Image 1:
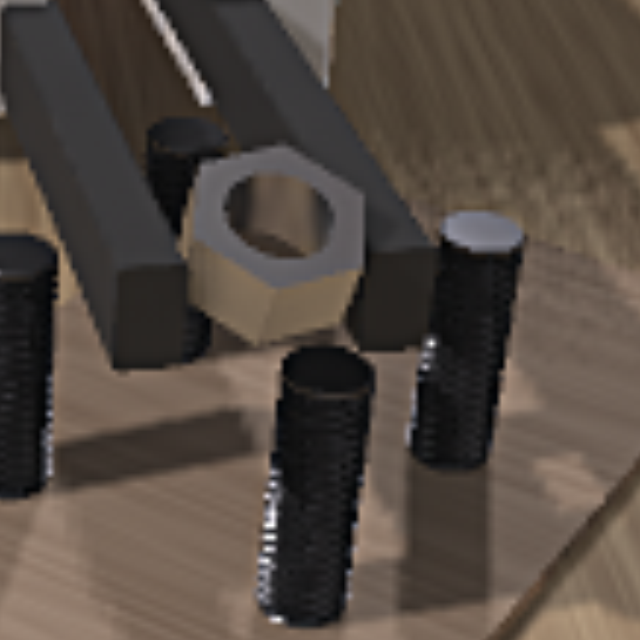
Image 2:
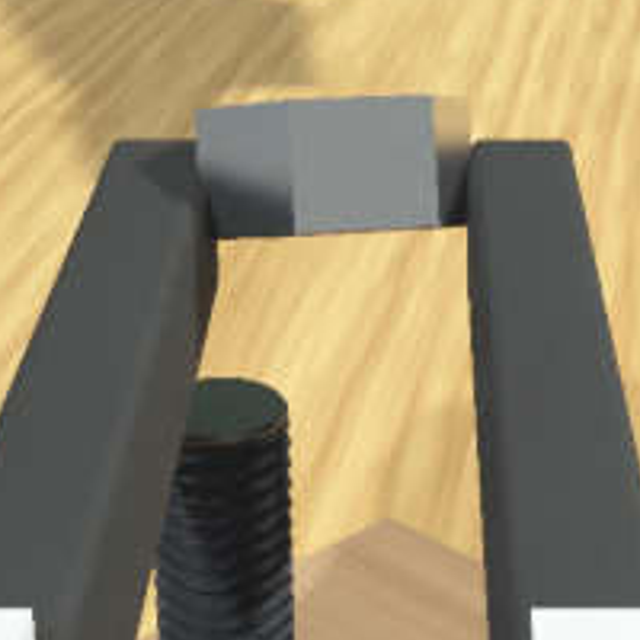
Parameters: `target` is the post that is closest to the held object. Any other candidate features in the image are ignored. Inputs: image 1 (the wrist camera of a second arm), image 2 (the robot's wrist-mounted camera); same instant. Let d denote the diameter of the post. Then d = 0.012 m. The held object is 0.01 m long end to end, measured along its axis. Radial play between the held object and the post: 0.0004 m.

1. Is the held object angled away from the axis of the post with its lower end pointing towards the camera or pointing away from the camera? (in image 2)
towards
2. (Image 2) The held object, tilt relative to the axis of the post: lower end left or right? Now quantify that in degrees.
1° right
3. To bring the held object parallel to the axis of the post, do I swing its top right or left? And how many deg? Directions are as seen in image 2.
1° right
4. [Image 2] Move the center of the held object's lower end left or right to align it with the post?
left
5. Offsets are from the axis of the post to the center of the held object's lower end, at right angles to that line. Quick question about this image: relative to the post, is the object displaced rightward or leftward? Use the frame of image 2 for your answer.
It's displaced rightward.
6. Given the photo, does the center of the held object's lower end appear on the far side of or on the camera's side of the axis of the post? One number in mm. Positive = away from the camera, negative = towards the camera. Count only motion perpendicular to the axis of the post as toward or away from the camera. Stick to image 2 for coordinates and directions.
+0.5
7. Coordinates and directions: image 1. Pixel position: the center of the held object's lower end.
[259, 273]
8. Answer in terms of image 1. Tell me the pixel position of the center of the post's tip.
[328, 368]
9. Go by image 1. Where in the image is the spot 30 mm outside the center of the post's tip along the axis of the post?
[355, 144]
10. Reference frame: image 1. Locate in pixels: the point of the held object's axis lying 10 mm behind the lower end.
[279, 216]
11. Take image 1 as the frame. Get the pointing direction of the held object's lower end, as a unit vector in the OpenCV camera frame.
[-0.15, 0.61, 0.78]
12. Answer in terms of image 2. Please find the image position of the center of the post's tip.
[217, 405]
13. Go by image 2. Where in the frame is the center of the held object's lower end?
[340, 232]
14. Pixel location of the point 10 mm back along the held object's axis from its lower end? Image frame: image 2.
[334, 106]
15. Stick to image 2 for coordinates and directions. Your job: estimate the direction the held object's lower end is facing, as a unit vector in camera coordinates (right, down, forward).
[0.05, 1.00, 0.01]
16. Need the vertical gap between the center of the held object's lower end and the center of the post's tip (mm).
14.6
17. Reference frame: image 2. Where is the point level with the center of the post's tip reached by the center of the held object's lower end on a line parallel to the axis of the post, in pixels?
[343, 399]
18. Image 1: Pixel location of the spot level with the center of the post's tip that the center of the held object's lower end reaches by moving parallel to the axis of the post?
[249, 380]
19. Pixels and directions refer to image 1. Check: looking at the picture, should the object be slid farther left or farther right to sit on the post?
Farther right
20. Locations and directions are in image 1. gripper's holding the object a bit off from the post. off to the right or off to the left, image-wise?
to the left
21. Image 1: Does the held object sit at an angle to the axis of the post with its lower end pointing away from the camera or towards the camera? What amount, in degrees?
19° away
